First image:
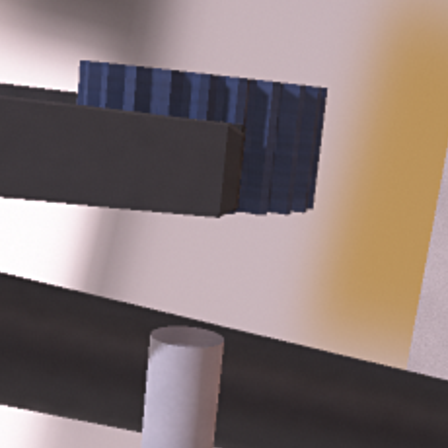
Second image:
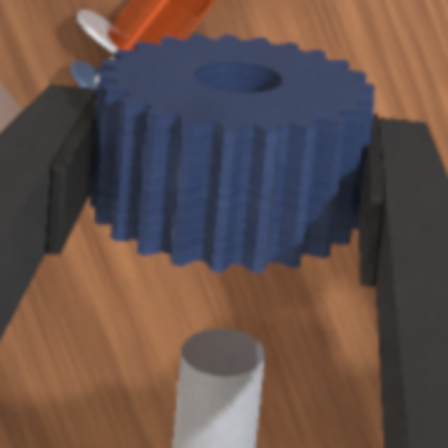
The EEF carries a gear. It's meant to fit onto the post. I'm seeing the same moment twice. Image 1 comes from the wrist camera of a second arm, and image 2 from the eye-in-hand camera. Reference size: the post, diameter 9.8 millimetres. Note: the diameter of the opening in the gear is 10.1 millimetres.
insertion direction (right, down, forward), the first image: [-0.11, 0.97, 0.22]
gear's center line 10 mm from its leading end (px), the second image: [234, 121]
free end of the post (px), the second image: [223, 351]
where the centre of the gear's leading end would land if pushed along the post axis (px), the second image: [212, 355]
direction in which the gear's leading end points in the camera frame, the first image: [-0.11, 0.97, 0.22]
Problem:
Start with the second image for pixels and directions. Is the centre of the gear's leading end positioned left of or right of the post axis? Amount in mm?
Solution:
1.1 mm left
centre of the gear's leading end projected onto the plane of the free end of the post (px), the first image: [181, 333]
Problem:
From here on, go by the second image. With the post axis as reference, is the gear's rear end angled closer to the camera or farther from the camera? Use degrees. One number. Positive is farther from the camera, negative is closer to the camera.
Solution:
0
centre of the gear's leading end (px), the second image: [226, 203]
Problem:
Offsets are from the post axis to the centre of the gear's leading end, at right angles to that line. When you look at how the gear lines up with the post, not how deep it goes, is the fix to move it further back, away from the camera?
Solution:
Yes
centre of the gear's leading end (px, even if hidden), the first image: [194, 194]
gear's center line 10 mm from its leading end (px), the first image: [201, 116]
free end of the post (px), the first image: [187, 336]
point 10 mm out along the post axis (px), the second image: [230, 273]
